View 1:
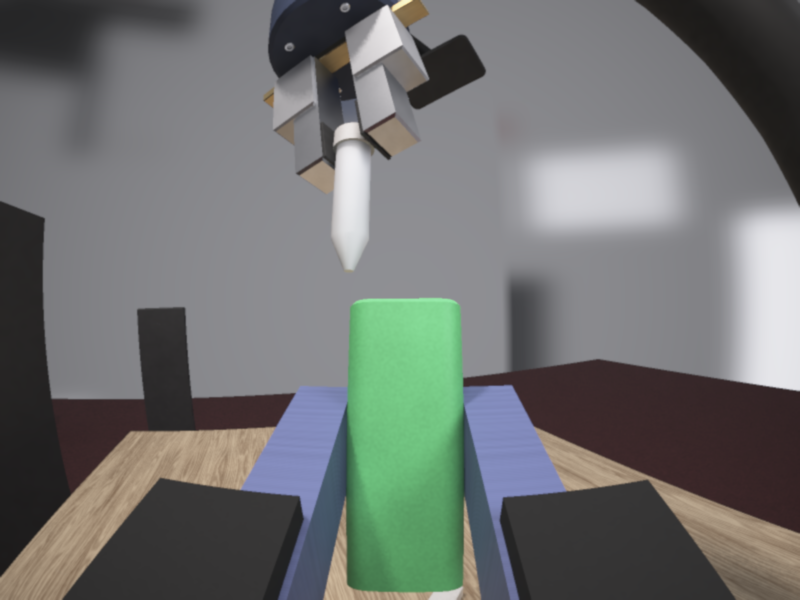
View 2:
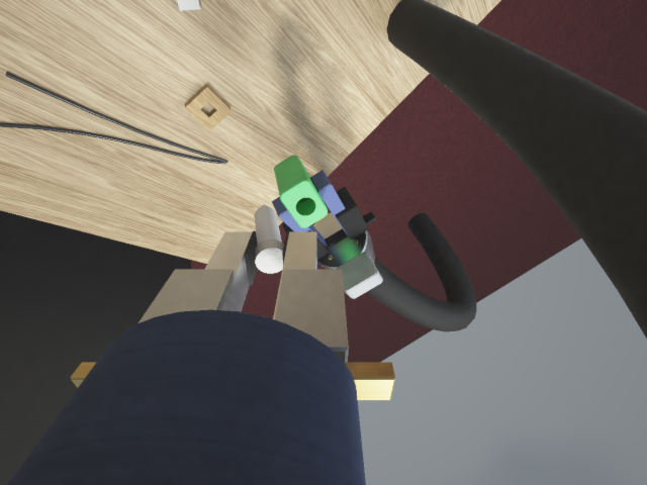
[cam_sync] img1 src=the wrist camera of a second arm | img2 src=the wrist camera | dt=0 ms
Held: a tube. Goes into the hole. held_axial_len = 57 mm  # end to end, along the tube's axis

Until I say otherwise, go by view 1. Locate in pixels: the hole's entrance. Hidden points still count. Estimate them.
[406, 317]
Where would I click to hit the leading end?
[348, 271]
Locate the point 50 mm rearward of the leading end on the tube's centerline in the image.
[353, 149]
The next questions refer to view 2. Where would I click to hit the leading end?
[264, 206]
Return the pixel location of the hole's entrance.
[305, 206]
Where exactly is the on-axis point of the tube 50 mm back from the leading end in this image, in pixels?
[270, 252]
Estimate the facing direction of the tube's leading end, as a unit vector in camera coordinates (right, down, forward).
[-0.22, -0.57, 0.79]
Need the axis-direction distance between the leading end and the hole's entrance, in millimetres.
24.2 mm
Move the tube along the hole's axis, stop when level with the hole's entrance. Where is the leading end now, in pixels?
[262, 192]
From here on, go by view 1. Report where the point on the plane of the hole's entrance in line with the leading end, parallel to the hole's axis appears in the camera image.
[345, 340]
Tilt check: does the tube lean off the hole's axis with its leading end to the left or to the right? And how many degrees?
Right, 1°
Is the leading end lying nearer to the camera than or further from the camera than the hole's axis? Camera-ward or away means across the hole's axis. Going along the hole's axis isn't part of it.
Further
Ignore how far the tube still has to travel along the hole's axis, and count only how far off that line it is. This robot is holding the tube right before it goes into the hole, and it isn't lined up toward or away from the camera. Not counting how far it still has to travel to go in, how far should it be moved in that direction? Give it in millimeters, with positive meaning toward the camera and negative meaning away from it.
+29.3 mm
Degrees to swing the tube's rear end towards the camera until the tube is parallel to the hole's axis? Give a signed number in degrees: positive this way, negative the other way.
-3
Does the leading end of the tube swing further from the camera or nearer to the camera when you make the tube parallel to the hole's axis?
Nearer
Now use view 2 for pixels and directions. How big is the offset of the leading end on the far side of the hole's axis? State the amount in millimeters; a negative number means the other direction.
-18.9
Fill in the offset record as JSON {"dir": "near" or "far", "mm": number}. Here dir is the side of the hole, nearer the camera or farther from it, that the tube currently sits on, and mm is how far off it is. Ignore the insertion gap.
{"dir": "near", "mm": 18.9}
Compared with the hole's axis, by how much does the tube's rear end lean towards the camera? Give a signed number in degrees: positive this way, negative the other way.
-3
